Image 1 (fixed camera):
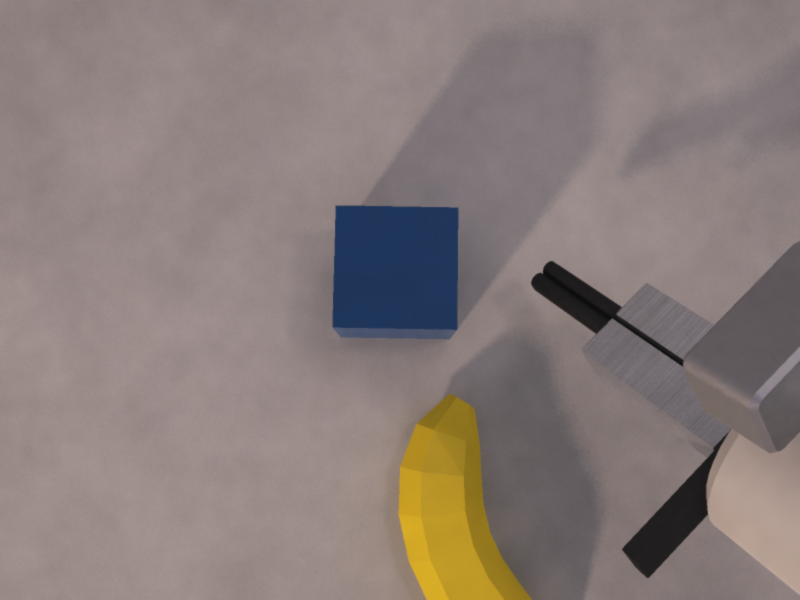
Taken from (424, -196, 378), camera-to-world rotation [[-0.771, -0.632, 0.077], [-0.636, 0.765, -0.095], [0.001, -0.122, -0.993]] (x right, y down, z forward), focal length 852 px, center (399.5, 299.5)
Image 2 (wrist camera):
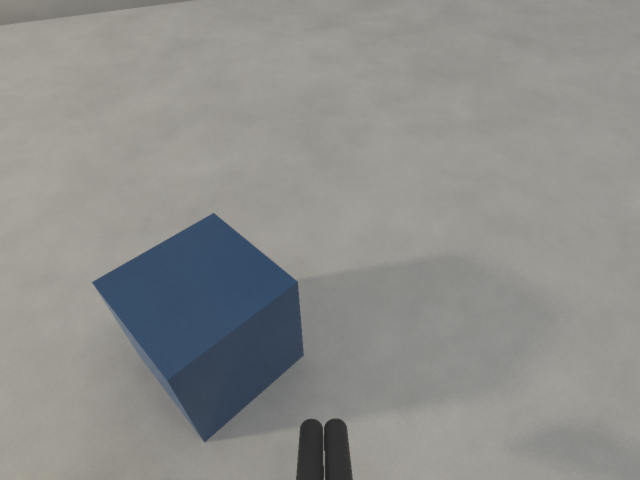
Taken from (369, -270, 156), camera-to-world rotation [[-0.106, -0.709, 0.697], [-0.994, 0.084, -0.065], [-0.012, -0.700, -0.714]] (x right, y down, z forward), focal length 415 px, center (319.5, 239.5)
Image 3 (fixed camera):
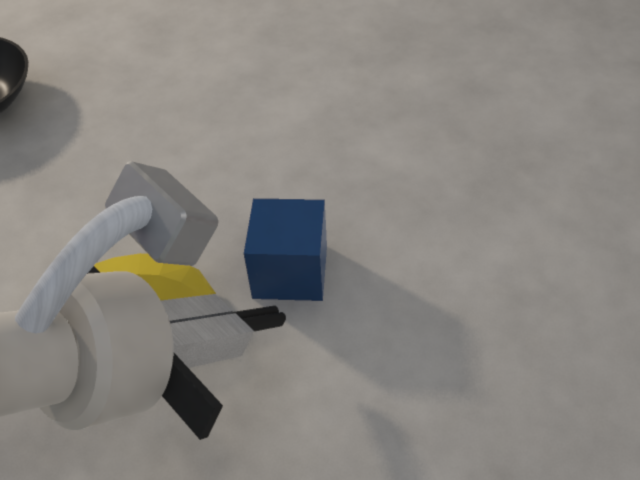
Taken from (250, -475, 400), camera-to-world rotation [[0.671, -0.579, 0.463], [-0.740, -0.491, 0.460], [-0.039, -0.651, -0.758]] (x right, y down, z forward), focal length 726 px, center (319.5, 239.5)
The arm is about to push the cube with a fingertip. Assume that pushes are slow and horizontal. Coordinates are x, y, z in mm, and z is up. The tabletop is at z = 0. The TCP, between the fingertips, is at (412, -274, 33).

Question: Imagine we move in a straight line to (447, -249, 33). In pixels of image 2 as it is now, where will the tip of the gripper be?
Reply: (237, 336)

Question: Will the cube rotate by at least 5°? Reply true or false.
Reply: false

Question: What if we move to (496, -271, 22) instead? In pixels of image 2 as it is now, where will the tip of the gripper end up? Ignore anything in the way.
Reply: (296, 247)

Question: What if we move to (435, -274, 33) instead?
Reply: (315, 360)

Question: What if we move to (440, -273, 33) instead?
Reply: (311, 347)

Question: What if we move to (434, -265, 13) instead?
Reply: (292, 393)

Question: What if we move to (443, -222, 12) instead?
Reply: (174, 382)
